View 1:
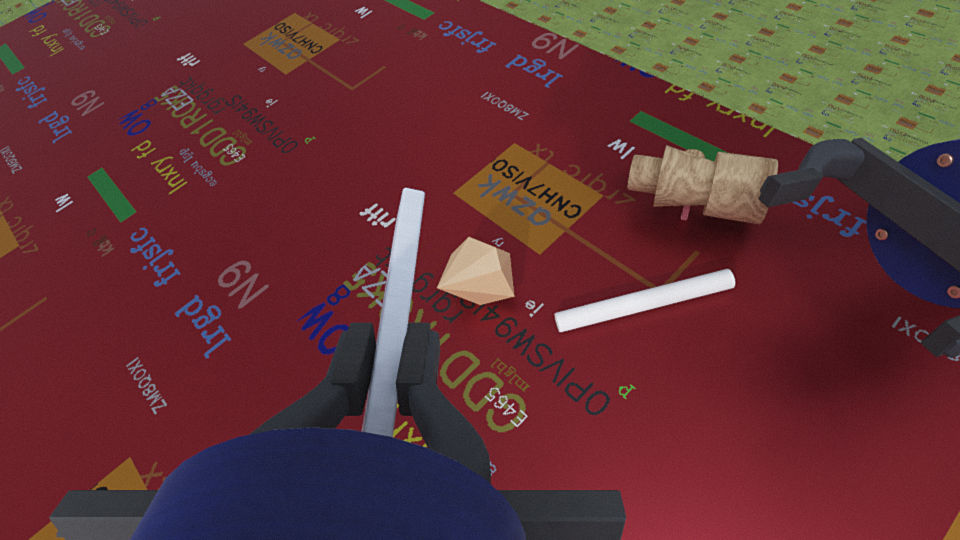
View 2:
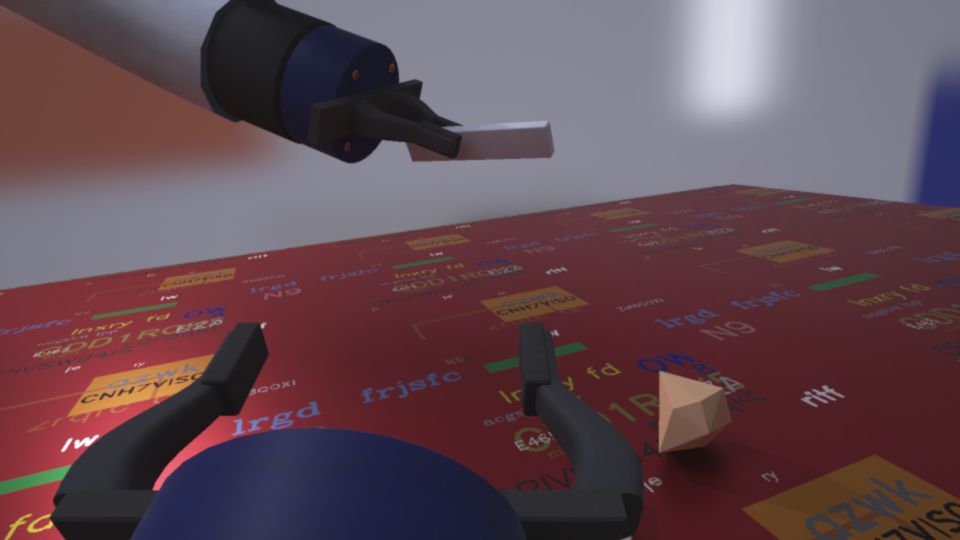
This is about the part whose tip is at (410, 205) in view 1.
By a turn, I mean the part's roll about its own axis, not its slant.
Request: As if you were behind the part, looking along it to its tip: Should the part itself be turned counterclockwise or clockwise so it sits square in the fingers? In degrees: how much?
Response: 16° counterclockwise
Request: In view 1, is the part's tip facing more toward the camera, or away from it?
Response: away
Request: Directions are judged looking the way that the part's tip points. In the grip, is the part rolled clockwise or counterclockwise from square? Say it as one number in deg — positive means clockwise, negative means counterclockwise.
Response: 16
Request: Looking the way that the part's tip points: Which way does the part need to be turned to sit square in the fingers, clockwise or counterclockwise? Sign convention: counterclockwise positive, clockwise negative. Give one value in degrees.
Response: 16
